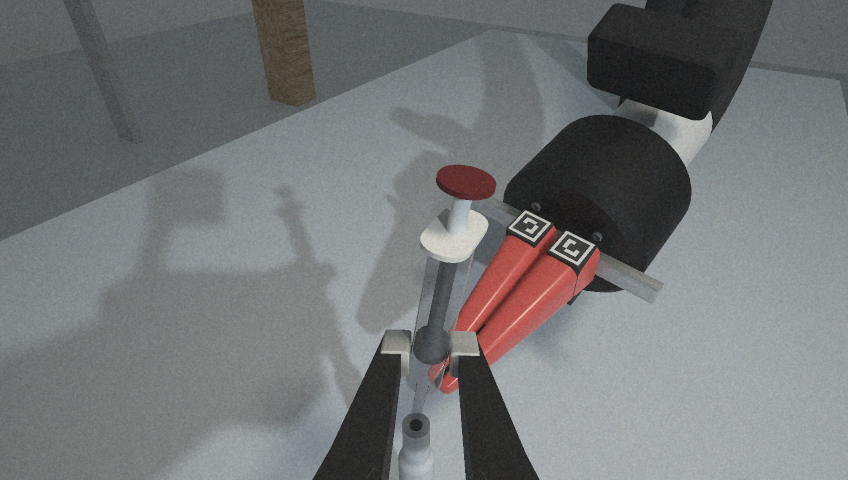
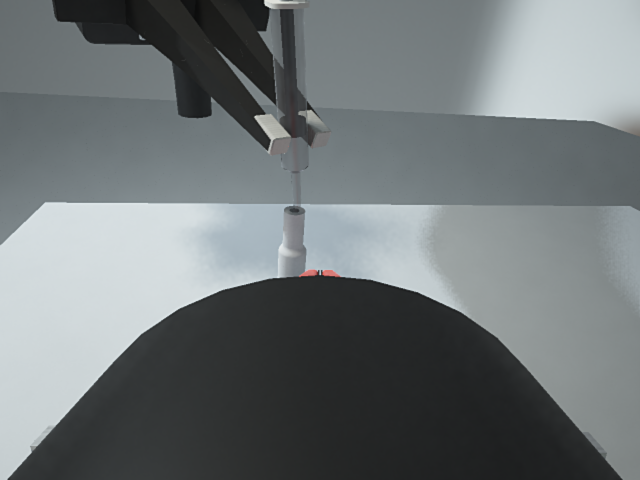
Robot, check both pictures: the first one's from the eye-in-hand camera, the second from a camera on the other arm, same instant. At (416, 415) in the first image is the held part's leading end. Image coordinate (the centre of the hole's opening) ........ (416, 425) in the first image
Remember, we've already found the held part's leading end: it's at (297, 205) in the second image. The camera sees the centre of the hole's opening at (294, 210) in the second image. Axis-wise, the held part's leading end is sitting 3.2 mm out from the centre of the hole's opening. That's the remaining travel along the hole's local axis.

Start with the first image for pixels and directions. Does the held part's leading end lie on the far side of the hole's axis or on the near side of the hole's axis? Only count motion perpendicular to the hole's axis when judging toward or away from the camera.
Far side
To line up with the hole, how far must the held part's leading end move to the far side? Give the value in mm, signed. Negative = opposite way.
-1.9
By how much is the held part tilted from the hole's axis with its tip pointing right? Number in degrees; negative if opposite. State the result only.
-7.3
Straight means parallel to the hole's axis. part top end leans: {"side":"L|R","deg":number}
{"side":"R","deg":7.3}
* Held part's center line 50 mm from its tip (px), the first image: (437, 316)
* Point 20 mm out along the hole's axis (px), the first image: (415, 390)
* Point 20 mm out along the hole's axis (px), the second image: (296, 170)
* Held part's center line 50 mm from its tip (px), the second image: (291, 94)
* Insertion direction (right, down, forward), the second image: [-0.08, 0.86, 0.50]
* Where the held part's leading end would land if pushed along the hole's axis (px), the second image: (297, 211)
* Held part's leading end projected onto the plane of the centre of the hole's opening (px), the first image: (416, 420)
